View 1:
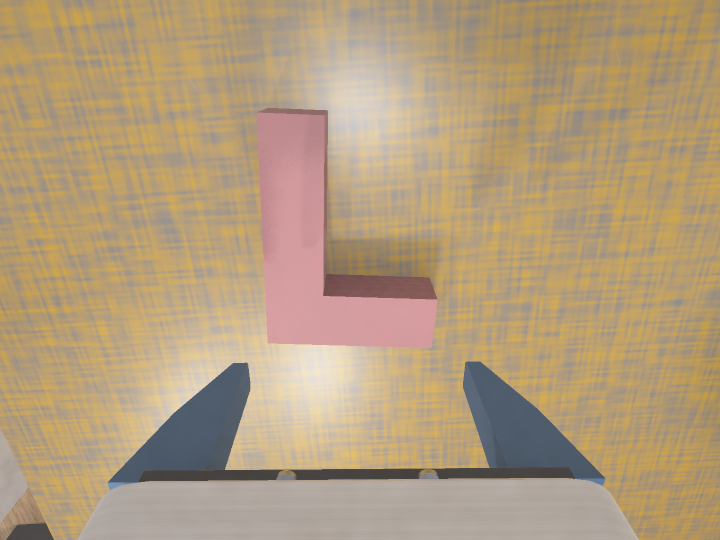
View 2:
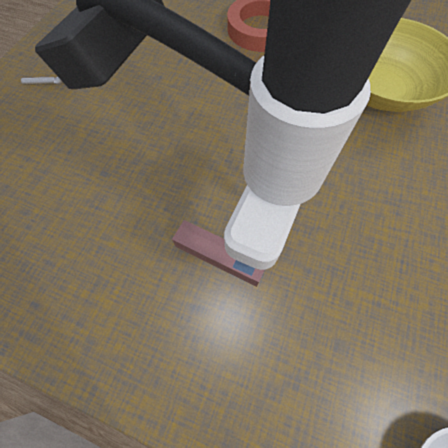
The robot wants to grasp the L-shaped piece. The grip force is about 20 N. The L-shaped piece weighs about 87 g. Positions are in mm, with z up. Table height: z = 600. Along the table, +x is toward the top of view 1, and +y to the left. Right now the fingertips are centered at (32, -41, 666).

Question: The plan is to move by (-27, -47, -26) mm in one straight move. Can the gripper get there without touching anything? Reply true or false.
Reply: true

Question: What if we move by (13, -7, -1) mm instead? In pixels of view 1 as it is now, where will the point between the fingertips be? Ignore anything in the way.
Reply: (377, 341)

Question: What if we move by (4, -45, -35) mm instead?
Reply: (458, 317)

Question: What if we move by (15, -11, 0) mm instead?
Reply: (387, 339)

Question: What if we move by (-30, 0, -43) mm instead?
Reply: (356, 371)
